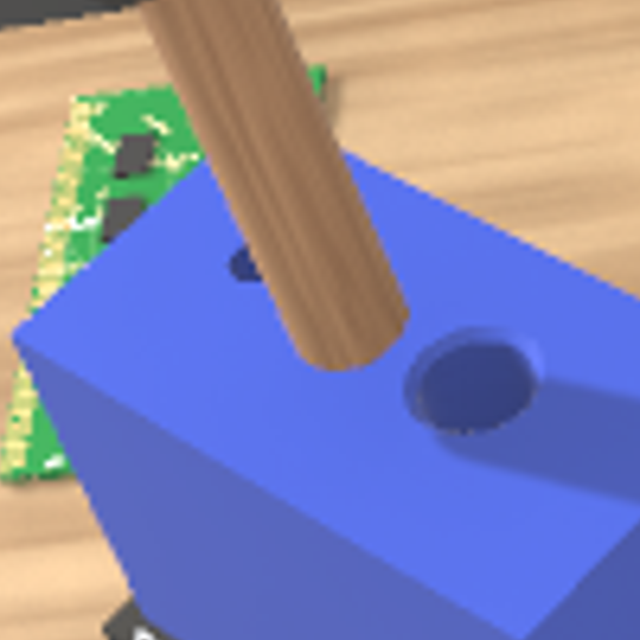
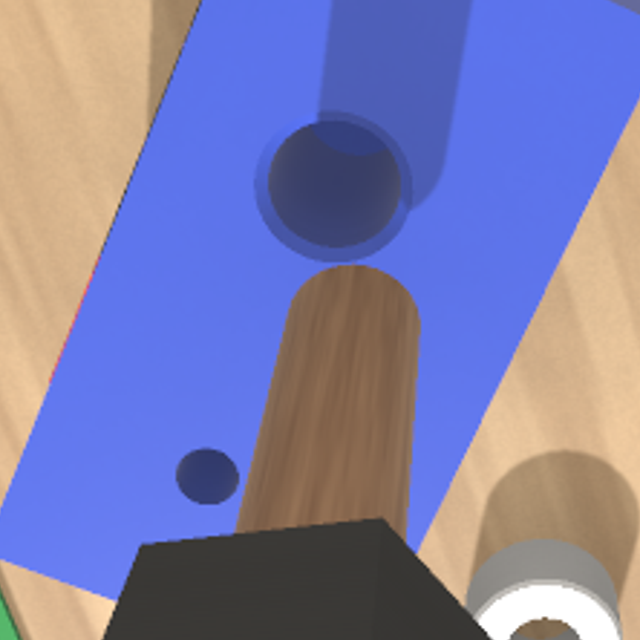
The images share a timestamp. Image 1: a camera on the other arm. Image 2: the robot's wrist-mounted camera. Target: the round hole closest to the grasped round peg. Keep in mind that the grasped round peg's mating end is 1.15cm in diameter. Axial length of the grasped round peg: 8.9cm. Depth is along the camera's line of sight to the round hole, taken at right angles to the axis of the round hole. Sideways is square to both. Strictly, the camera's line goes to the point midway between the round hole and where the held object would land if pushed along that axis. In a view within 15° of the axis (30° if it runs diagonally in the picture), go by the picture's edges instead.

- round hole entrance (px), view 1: (474, 379)
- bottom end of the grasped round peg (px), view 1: (357, 337)
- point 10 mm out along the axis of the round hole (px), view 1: (450, 308)
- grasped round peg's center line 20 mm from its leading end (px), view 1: (289, 188)
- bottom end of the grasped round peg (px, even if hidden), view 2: (355, 317)
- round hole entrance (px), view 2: (333, 188)
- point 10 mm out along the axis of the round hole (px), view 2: (324, 220)
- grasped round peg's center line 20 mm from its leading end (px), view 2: (338, 425)
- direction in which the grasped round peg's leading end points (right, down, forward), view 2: [-0.06, -0.41, 0.91]
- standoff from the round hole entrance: 7.0 mm
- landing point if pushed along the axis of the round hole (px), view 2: (360, 291)
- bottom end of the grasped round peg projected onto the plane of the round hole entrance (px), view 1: (374, 386)
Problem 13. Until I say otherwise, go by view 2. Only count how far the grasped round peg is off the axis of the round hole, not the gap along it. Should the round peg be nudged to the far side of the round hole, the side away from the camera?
No
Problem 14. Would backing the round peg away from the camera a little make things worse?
Yes
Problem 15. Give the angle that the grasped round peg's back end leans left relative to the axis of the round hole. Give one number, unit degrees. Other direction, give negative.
-1
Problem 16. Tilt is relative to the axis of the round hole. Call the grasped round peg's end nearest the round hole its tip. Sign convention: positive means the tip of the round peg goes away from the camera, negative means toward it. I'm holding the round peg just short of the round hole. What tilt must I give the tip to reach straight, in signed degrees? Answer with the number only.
4
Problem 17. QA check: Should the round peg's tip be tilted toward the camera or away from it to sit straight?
The tip should be tilted 4° away from the camera.
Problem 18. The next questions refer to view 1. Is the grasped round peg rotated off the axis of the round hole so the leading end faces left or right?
right
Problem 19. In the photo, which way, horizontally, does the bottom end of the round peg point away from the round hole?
Right
